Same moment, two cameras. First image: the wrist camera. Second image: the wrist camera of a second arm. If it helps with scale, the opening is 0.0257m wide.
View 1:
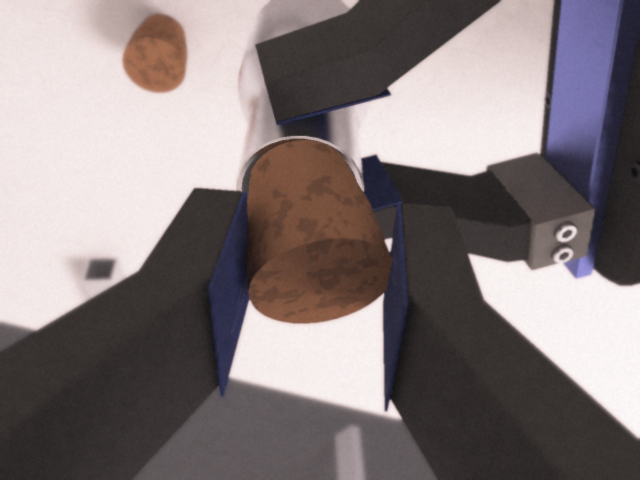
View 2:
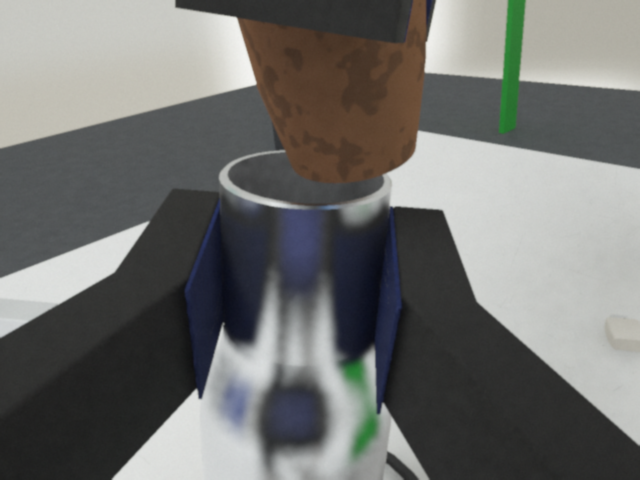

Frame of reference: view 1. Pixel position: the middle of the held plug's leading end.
(298, 177)

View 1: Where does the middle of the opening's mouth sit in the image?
(299, 192)

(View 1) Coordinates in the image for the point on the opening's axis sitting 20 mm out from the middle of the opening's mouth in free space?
(297, 254)

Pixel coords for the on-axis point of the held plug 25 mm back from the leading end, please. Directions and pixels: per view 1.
(320, 276)

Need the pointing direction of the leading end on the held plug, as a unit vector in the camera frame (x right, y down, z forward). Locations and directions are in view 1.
[-0.19, -0.78, 0.60]

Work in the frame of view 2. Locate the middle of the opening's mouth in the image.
(306, 174)

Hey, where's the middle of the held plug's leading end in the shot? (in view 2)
(352, 152)

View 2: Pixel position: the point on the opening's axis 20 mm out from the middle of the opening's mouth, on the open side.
(311, 46)

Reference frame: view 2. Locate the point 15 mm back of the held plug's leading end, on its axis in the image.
(338, 57)

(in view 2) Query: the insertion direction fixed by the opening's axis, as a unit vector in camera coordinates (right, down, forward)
[-0.05, 0.90, 0.43]

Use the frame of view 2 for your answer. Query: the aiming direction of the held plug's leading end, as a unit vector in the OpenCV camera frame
[0.17, 0.82, 0.55]

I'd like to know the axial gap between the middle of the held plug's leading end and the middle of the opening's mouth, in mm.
4.6 mm

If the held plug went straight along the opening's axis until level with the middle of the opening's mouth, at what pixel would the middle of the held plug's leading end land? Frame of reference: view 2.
(350, 179)

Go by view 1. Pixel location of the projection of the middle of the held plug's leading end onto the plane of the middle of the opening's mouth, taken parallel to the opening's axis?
(298, 164)

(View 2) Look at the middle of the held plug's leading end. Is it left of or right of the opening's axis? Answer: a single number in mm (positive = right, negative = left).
7.3

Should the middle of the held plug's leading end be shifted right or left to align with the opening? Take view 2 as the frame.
Left

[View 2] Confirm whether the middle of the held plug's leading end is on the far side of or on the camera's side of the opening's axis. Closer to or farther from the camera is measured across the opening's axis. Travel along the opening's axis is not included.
Camera's side

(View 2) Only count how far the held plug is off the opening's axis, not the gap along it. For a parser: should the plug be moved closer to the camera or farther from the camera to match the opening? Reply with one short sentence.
It should be moved farther from the camera.

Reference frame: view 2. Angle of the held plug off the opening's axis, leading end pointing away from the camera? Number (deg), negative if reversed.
9

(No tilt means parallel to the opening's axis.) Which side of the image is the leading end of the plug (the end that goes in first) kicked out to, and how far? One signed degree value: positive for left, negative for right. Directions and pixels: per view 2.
-12°
